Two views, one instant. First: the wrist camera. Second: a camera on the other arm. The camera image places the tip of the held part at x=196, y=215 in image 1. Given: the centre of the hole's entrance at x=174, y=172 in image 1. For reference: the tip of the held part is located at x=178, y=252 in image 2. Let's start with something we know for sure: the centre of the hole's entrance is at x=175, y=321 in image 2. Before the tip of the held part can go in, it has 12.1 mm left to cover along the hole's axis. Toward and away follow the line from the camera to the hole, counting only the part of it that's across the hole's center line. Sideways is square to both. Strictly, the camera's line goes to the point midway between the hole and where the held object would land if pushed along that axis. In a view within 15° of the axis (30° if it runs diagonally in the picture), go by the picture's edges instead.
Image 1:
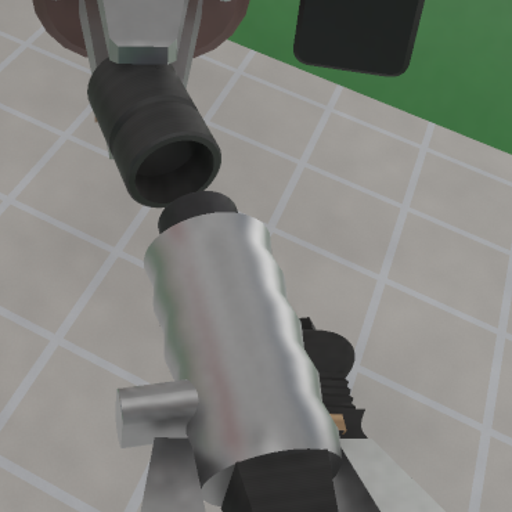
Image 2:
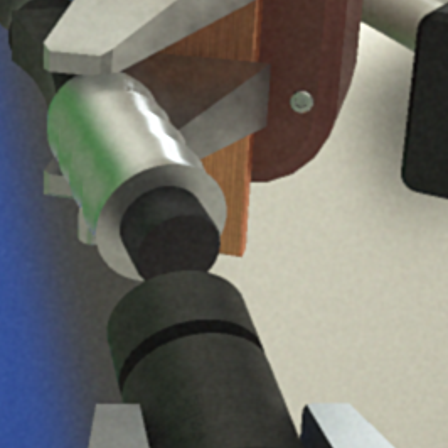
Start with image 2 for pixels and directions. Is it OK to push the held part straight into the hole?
No. Tilt the held part's rear end 7° right and 5° to the near side, pivoting on its tip. Shift the held part 2.7 mm left and 2.4 mm to the near side. Then push it straight in.
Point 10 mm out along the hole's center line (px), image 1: x=198, y=220
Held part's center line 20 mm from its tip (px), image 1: x=233, y=346
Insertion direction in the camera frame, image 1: [-0.27, -0.67, 0.69]
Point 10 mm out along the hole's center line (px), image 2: x=155, y=257
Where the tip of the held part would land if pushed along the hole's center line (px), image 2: x=205, y=328
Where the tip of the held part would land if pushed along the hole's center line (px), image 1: x=167, y=157
